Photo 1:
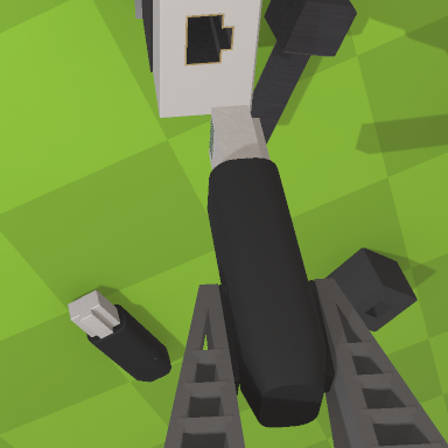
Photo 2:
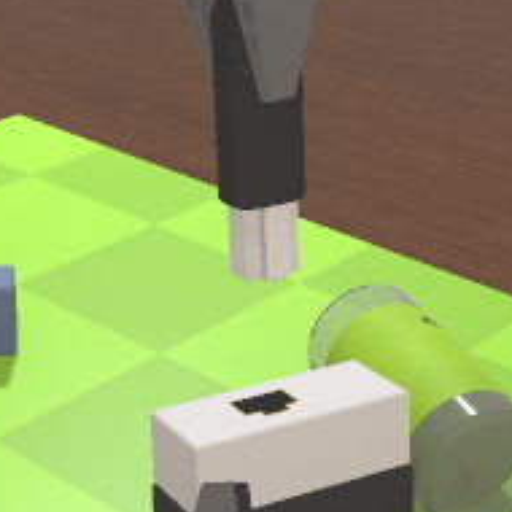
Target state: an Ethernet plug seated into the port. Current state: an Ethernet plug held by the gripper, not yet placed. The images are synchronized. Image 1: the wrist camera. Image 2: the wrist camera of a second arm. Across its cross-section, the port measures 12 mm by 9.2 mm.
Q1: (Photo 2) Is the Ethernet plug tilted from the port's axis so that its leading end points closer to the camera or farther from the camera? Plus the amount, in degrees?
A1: 0°
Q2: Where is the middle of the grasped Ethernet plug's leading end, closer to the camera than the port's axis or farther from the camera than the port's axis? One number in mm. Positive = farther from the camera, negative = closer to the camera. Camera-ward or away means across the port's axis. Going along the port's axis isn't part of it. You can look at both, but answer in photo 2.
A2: 0
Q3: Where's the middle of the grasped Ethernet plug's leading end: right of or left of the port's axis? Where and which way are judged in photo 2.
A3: right
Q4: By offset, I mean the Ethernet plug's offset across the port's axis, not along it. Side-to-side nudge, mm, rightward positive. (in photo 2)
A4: -1 mm
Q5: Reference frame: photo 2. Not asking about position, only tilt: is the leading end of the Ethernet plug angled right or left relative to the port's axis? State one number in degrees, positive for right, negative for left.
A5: 0
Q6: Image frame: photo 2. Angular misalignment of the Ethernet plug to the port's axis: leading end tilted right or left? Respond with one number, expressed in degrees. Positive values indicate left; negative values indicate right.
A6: 0
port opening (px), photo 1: (204, 40)
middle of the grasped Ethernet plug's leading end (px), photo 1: (227, 128)
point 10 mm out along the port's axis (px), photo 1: (210, 71)
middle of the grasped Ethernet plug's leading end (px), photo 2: (264, 272)
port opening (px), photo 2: (263, 402)
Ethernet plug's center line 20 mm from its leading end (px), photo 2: (261, 173)
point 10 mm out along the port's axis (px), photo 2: (262, 356)
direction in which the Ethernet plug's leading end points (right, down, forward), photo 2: [0.06, 0.93, 0.35]
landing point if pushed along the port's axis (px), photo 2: (269, 402)
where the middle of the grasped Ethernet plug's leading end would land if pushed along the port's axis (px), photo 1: (207, 36)
